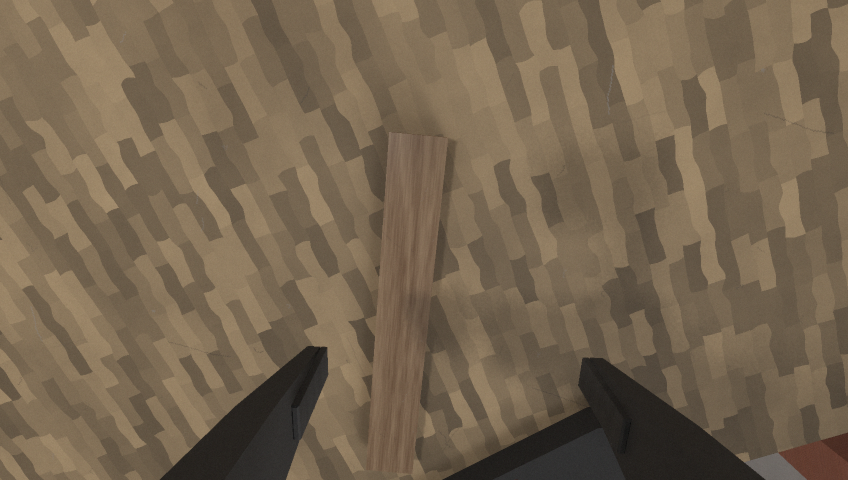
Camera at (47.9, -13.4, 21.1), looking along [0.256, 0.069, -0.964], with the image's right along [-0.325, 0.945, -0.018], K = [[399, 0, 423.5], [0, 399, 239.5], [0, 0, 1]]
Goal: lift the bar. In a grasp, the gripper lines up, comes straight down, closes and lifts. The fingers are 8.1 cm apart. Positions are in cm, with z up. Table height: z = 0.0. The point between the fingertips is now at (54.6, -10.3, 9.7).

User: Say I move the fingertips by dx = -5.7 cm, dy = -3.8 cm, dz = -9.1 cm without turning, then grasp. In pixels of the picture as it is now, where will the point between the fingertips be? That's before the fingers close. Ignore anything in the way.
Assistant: (411, 144)

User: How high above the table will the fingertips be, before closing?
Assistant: 0.6 cm

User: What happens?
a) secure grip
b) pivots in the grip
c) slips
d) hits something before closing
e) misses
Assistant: a
